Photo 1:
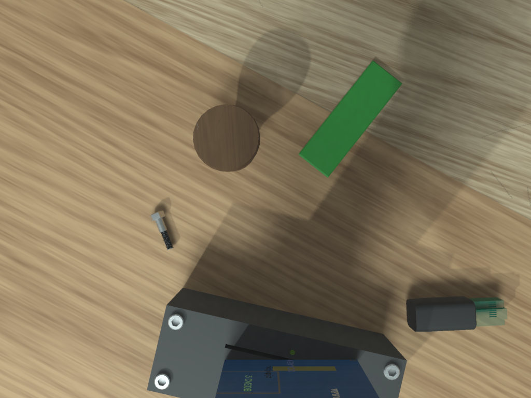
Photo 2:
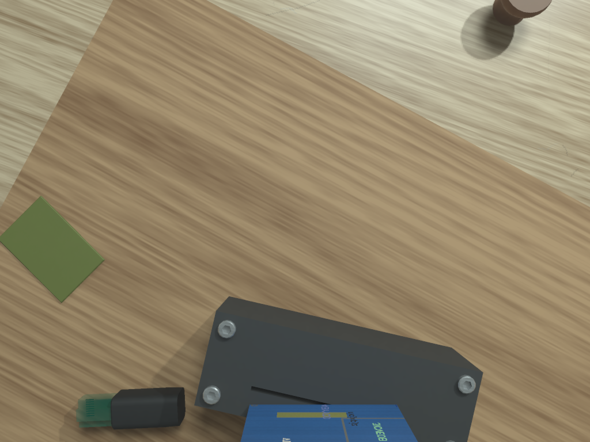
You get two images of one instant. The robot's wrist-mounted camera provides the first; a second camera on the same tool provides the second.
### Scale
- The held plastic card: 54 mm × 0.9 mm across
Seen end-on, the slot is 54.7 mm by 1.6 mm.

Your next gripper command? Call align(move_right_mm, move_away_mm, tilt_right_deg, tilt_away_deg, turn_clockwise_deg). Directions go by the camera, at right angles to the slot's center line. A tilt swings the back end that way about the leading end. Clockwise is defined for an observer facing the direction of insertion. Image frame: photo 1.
align(-0.2, 0.2, 0, 0, 13)
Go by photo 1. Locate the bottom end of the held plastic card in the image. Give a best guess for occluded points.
(290, 360)
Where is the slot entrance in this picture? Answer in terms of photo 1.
(290, 360)
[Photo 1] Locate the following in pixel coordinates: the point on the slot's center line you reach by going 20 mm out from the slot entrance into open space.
(293, 381)
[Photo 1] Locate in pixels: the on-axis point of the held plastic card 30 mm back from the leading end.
(296, 392)
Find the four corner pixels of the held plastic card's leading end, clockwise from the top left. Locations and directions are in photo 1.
(228, 359), (353, 359), (353, 361), (228, 361)
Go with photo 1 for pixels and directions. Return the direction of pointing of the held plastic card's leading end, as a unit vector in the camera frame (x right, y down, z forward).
[0.00, 0.00, 1.00]
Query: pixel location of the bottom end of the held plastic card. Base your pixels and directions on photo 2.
(323, 405)
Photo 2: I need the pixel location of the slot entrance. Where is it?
(323, 404)
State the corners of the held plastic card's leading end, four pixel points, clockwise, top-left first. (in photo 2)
(253, 404), (392, 404), (392, 406), (253, 406)
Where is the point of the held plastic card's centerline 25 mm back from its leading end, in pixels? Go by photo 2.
(328, 435)
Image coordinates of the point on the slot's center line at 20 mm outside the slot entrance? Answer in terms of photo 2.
(327, 427)
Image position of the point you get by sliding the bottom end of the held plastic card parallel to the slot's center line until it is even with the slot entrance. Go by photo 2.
(323, 405)
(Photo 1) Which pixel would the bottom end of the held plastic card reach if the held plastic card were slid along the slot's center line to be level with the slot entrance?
(290, 360)
